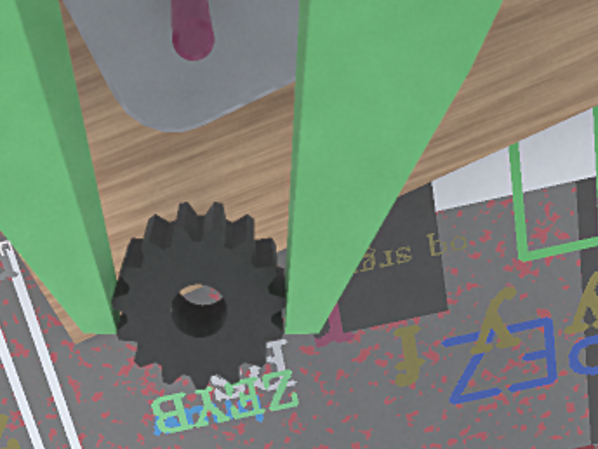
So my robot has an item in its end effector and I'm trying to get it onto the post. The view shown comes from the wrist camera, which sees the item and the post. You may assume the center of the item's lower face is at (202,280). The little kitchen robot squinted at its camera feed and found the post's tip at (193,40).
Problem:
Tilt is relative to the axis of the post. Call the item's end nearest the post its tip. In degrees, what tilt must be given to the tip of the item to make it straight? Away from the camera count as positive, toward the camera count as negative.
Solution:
-3.7°
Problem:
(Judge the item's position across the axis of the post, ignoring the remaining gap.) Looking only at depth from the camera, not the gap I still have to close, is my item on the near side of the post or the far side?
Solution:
It's on the far side.
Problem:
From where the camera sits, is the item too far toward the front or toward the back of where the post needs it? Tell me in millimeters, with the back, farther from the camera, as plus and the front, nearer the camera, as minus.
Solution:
+27.0 mm
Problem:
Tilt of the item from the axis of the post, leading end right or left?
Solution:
right
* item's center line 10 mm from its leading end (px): (199,310)
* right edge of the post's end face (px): (207,39)
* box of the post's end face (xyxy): [179, 26, 207, 55]
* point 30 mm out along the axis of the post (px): (200,107)
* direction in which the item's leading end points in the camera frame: [0.00, -0.44, 0.90]
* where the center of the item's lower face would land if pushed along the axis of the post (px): (200,245)
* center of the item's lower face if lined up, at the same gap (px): (195,63)
